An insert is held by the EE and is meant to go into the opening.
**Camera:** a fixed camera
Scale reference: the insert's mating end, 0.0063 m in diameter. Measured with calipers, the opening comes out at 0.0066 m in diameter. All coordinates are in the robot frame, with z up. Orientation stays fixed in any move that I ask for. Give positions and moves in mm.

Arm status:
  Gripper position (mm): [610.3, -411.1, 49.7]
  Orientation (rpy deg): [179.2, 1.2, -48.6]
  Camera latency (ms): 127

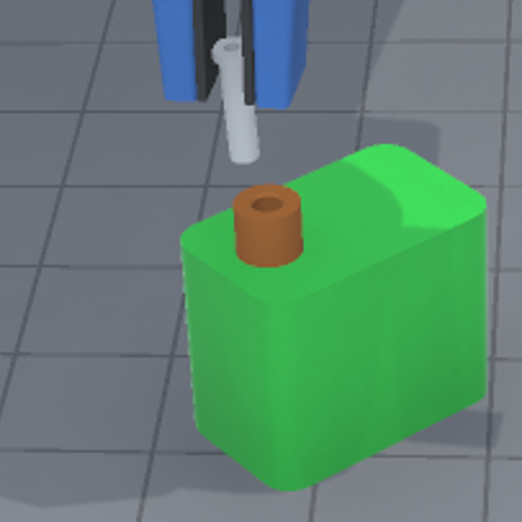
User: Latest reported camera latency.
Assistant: 127 ms
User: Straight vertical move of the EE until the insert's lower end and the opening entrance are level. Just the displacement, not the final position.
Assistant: [0.0, 0.0, -12.7]
